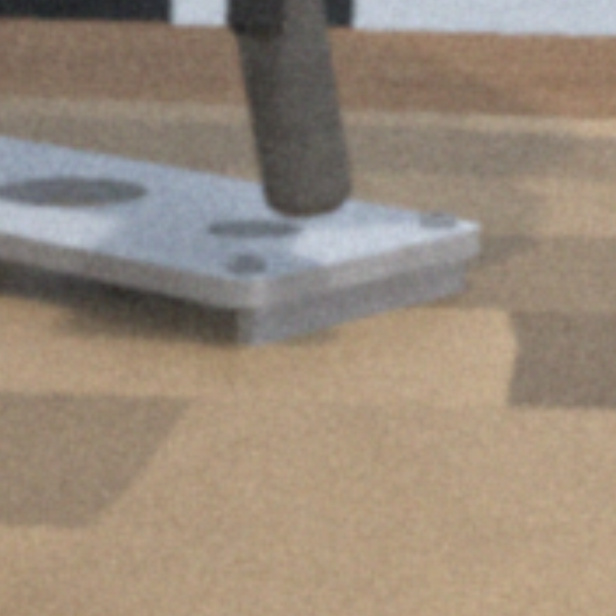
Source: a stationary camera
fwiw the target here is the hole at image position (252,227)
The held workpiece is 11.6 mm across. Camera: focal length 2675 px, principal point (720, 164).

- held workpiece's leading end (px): (311, 209)
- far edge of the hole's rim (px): (253, 217)
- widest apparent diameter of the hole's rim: 97 px
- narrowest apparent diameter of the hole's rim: 20 px
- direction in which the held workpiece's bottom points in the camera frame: [0.12, 0.95, 0.27]
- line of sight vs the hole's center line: 78.1 degrees
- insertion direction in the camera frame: [-0.04, 0.98, 0.18]
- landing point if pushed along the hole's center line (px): (310, 280)

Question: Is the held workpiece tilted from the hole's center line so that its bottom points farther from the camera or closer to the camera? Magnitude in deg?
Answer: farther, 4.2 degrees

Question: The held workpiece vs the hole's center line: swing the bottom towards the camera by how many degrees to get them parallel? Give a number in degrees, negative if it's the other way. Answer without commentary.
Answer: 4.2

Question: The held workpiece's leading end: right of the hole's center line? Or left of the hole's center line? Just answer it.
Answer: right

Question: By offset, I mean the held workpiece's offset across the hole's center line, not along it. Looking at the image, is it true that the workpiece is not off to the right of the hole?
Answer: No

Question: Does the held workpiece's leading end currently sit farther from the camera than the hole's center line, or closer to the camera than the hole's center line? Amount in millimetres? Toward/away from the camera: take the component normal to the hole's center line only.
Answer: Can't tell exactly from this view: probably between 36.0 mm closer and 25.0 mm closer. A closer look or another angle would help.

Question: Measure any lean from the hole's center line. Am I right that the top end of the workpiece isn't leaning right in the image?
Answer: Yes
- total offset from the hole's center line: 34.1 mm
